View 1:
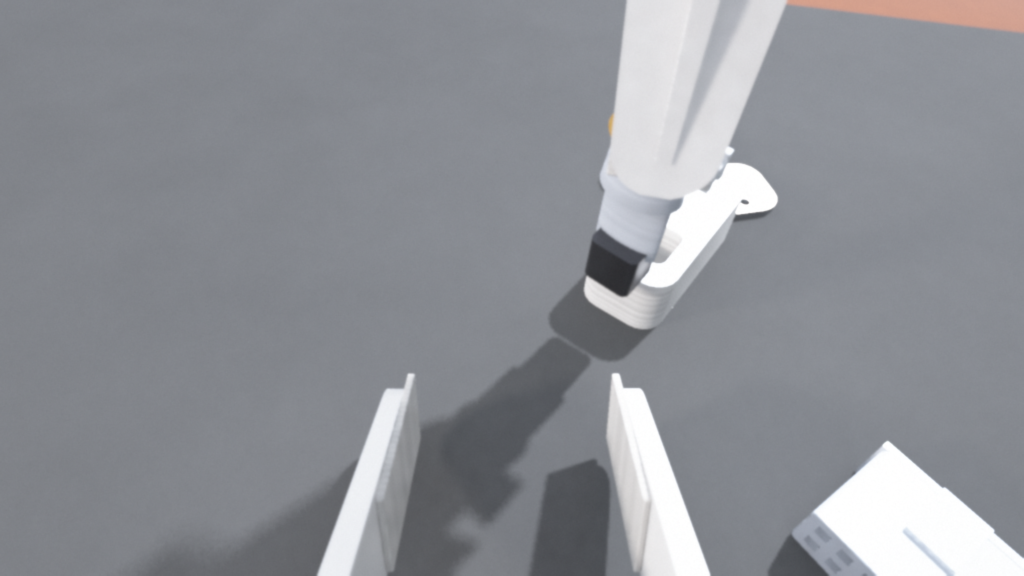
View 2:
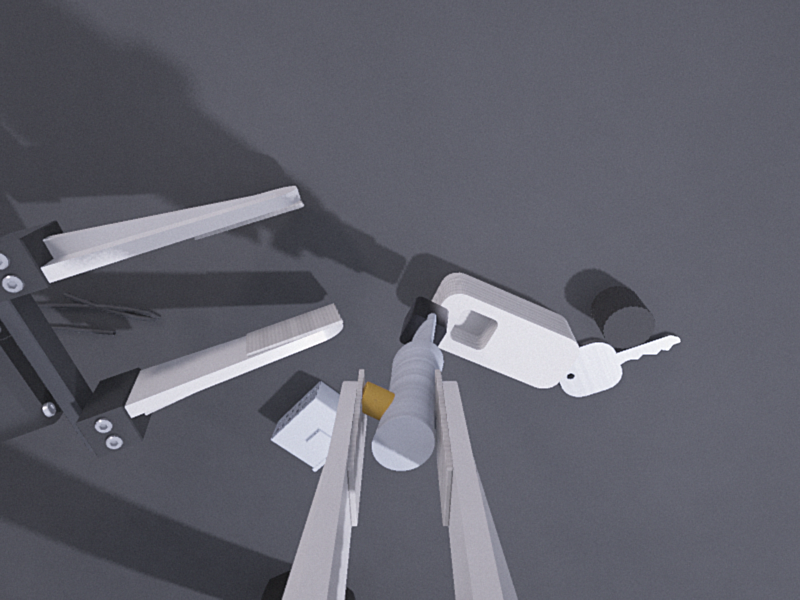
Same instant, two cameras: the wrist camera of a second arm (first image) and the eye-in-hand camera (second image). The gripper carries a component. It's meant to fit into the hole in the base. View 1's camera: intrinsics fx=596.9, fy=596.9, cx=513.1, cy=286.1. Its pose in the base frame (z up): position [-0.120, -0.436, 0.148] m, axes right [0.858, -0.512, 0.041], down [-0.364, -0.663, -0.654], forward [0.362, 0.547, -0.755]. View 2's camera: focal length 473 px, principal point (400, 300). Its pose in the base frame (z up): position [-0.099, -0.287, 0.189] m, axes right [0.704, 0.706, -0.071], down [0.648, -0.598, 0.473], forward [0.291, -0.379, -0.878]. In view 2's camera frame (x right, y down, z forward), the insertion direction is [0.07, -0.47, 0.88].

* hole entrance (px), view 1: (650, 239)
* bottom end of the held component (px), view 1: (616, 271)
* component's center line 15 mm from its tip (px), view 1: (627, 236)
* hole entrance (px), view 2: (473, 330)
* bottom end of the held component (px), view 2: (426, 315)
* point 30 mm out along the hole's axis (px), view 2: (479, 374)
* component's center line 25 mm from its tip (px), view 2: (419, 351)
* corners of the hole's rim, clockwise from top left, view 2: (464, 306), (501, 322), (481, 352), (446, 337)
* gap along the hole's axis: 3.4 mm
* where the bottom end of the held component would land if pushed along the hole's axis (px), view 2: (426, 311)
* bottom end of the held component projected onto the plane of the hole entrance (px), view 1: (614, 279)
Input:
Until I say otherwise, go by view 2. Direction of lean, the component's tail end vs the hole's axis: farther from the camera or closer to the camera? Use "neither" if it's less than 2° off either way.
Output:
neither
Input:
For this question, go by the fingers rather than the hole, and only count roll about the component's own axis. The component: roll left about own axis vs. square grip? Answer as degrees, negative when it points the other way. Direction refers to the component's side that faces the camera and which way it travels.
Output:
-25
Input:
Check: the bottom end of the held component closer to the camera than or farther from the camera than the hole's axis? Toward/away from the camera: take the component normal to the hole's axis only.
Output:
closer
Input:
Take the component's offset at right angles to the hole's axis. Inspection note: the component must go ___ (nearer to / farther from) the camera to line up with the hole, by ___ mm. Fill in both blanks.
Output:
Farther from, 10.0 mm
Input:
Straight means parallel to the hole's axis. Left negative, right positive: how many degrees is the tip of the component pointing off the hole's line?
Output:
4°
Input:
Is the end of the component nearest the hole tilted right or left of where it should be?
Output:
right
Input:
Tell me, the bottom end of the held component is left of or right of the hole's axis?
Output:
left
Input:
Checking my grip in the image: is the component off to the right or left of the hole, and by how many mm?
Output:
Left, 18.9 mm
